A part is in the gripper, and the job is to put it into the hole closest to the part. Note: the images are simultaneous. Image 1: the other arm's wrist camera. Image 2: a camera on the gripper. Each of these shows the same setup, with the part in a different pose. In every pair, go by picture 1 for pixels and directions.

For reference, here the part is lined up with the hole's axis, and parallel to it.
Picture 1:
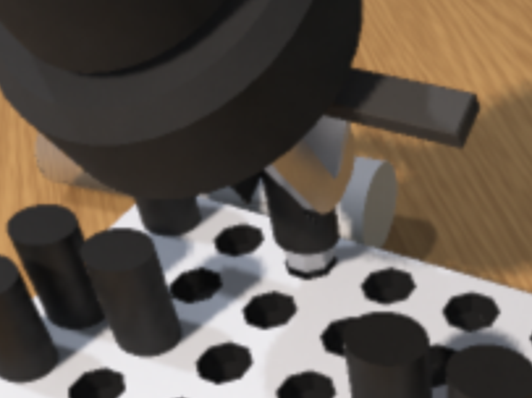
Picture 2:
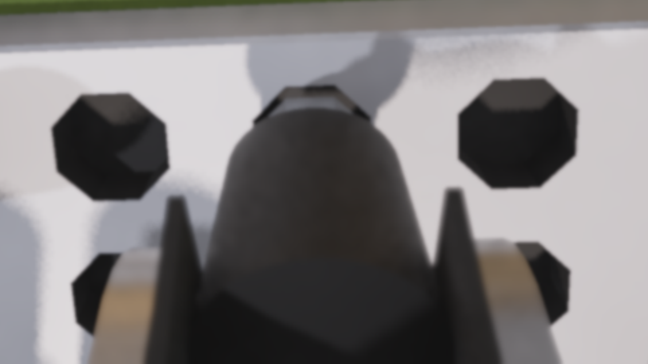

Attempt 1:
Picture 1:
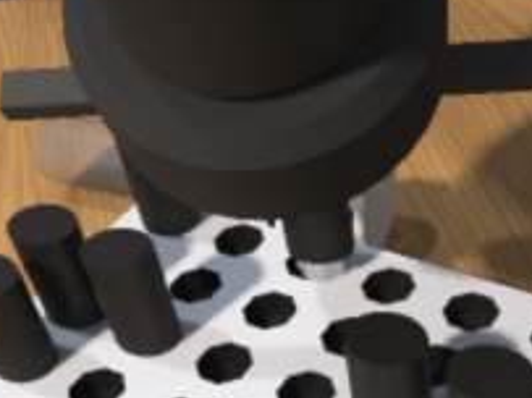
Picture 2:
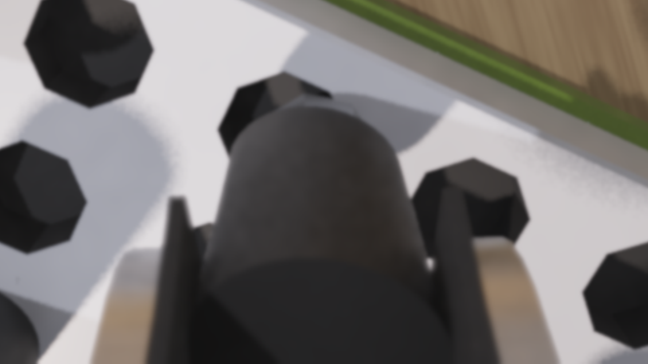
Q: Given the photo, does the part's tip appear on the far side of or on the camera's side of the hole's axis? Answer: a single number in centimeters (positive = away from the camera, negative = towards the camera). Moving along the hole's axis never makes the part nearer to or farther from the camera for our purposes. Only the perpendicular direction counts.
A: -0.27
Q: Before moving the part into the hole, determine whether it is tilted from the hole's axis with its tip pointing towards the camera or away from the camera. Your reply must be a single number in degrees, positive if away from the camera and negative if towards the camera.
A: 0
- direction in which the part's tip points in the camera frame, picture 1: [0.09, 0.65, 0.76]
